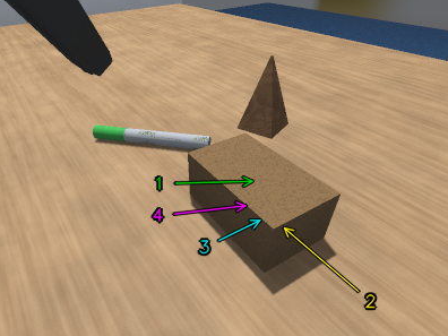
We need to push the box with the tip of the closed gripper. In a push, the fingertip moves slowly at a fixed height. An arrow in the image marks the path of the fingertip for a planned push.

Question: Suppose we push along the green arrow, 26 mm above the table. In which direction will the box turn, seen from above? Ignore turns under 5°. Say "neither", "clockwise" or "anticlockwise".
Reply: clockwise
